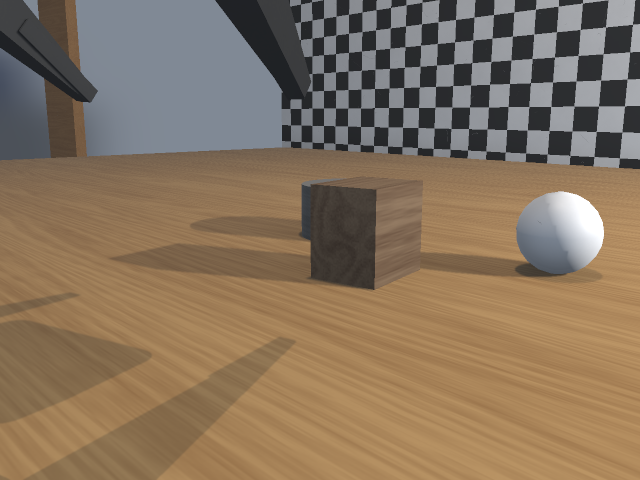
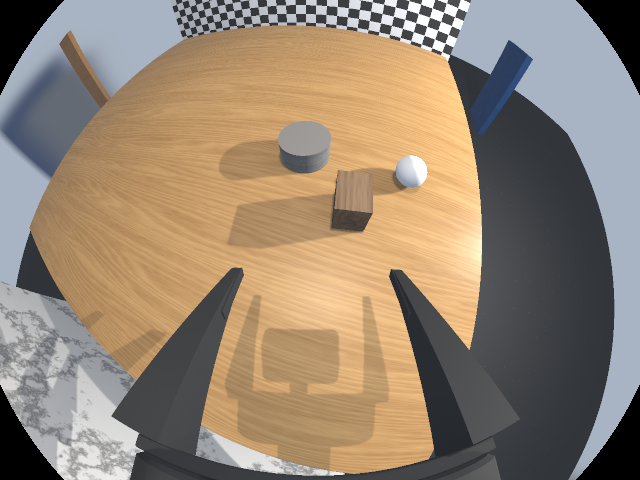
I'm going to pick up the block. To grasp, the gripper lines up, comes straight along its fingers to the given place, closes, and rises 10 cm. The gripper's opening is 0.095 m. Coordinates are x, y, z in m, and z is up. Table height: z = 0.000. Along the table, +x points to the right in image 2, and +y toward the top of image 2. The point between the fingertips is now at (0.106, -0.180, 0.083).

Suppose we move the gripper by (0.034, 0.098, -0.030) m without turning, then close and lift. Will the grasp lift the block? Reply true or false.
false

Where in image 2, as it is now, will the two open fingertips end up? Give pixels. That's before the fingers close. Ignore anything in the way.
(303, 173) and (401, 178)

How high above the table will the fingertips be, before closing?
0.054 m
